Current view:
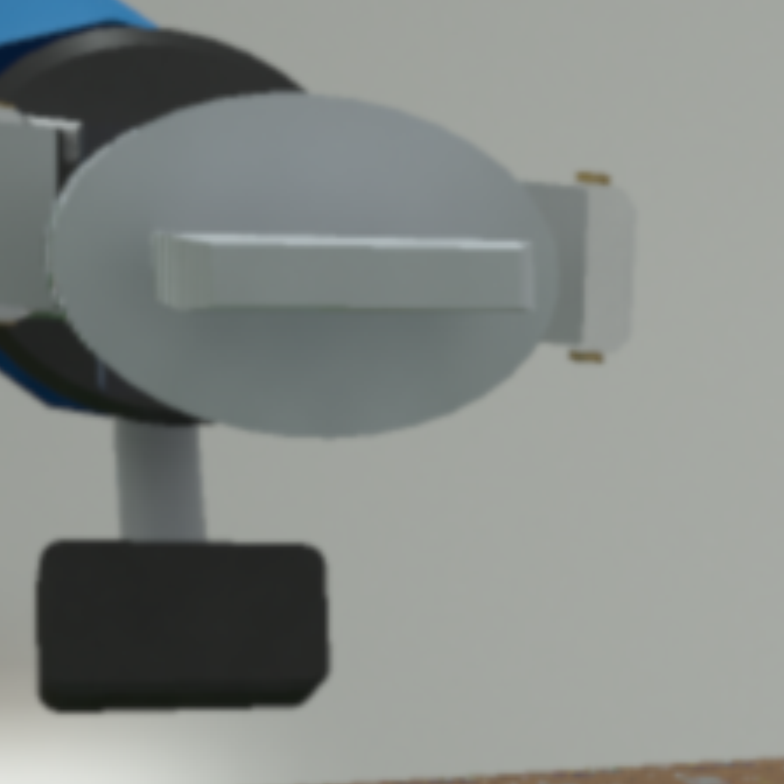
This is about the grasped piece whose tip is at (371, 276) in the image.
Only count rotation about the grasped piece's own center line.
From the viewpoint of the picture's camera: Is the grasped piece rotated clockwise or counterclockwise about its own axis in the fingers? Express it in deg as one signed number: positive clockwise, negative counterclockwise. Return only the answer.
-4
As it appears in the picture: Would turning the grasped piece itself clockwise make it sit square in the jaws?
yes
